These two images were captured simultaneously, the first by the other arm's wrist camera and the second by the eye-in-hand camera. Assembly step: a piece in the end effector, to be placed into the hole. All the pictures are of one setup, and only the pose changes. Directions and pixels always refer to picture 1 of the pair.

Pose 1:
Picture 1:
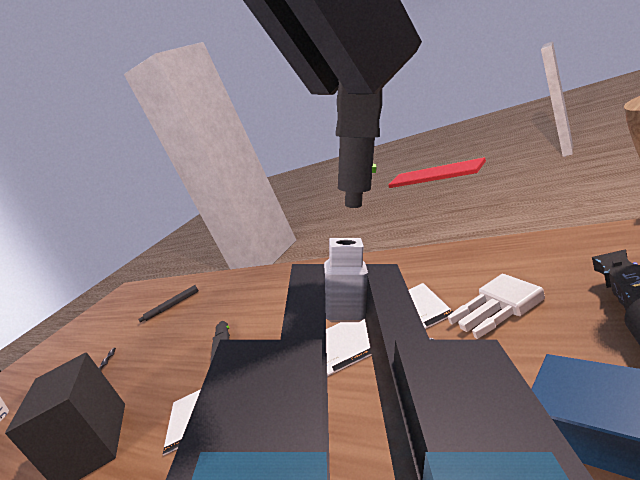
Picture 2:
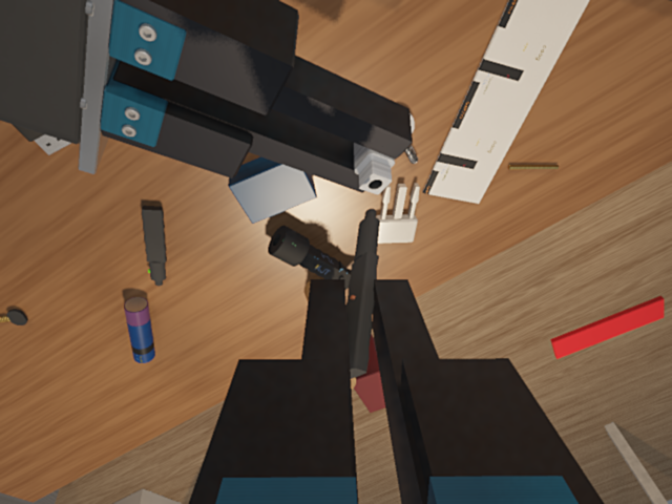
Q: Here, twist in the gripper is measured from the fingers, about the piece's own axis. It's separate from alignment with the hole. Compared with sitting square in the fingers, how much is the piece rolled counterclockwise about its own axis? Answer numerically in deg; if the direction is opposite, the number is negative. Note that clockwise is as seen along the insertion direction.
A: -27

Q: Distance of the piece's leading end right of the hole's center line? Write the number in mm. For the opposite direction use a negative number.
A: 1.8

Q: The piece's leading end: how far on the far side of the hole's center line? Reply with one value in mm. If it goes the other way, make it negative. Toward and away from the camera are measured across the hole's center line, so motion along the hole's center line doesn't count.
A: -1.3

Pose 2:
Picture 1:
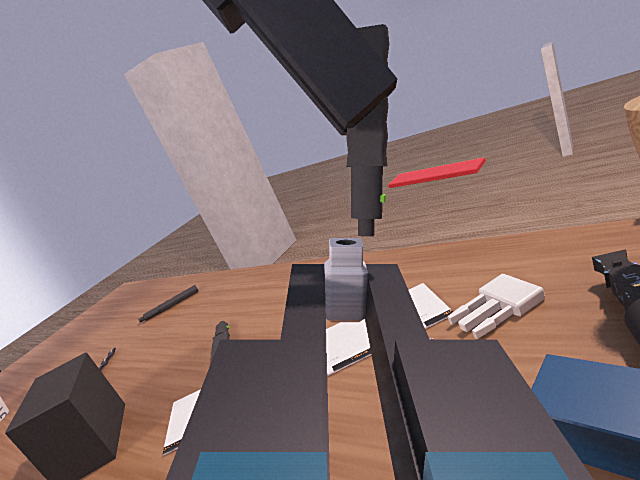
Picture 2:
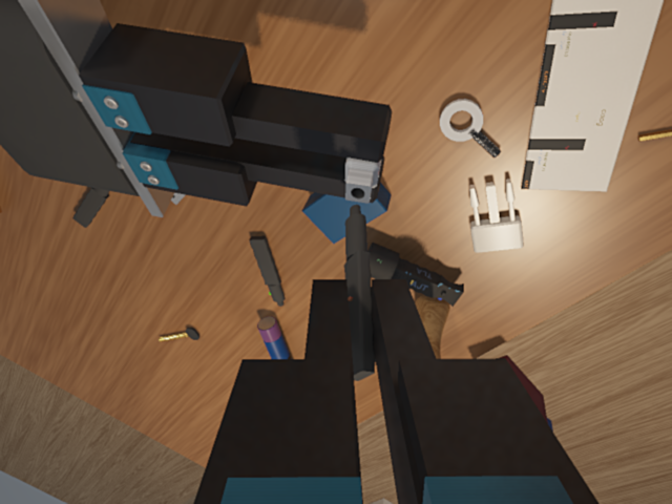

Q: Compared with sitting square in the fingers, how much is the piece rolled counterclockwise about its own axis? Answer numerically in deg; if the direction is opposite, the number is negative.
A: -23

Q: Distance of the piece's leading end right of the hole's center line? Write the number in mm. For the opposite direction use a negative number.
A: 5.7

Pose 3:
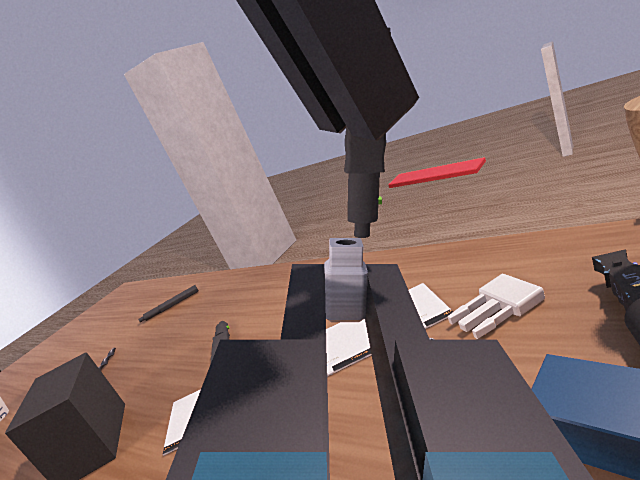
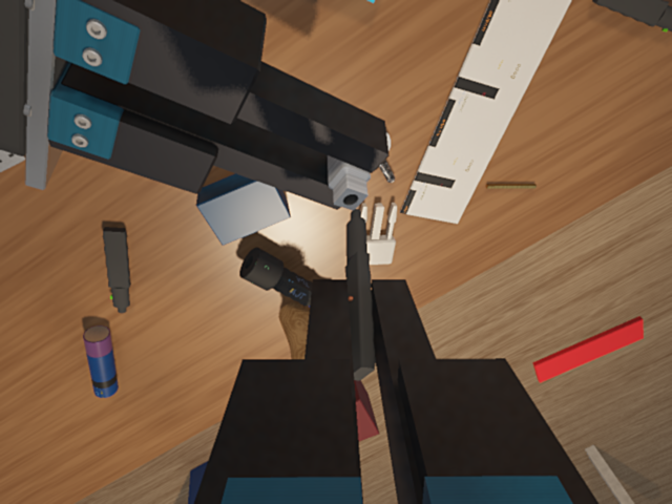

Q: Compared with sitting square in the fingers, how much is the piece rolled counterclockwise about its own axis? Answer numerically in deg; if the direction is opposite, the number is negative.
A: -21

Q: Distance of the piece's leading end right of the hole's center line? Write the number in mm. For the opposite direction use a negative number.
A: 4.6

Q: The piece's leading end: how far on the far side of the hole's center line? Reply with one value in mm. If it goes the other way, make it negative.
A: 5.5

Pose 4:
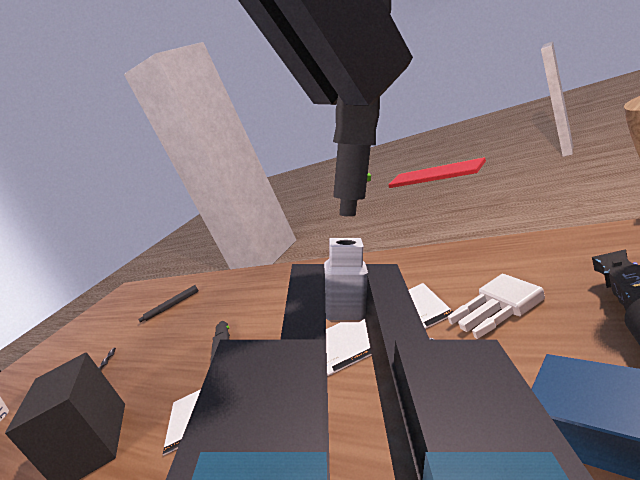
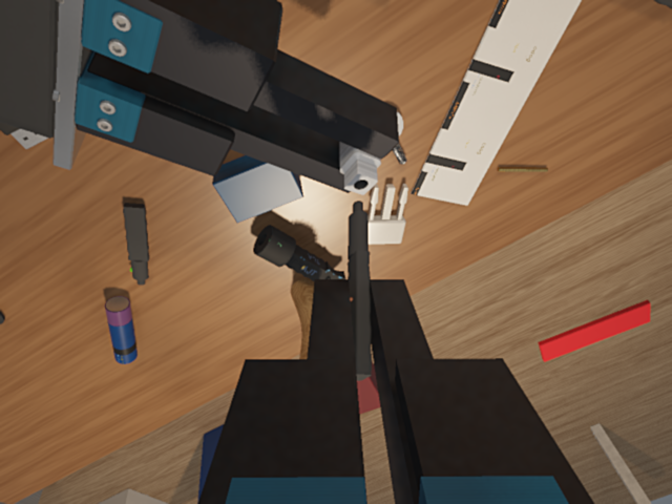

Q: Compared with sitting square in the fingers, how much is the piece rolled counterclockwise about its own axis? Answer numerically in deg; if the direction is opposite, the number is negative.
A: -14

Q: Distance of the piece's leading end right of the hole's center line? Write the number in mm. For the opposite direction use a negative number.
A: 0.3

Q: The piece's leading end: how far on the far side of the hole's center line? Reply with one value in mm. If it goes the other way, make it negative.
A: -1.4

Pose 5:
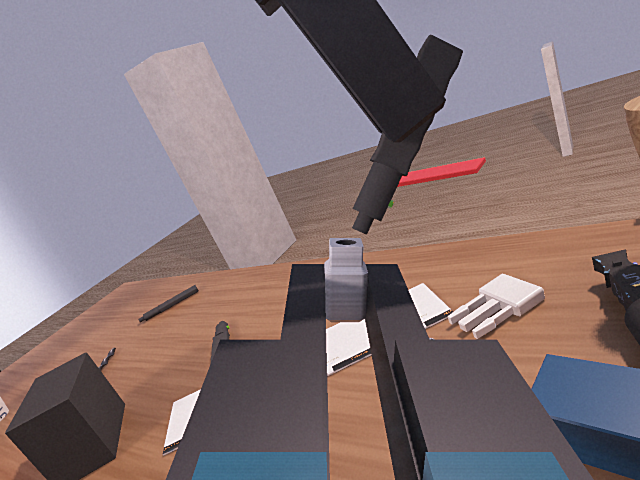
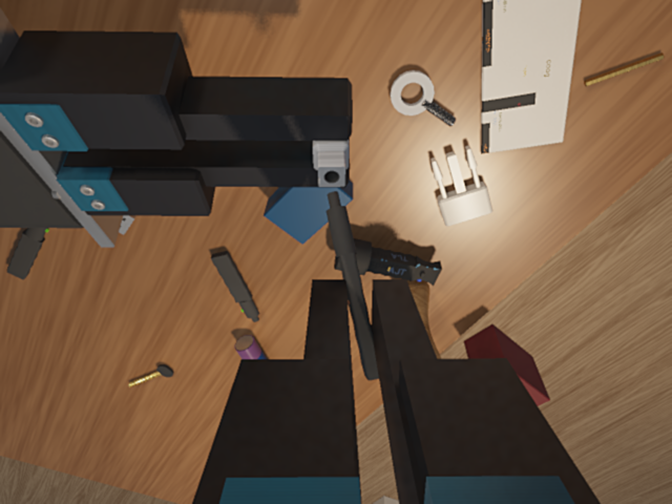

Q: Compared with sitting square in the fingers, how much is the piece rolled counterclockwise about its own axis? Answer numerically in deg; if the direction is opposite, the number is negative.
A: -3

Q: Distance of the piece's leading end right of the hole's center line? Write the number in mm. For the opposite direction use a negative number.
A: 3.8

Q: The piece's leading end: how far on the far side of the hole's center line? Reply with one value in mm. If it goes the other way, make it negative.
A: 0.5
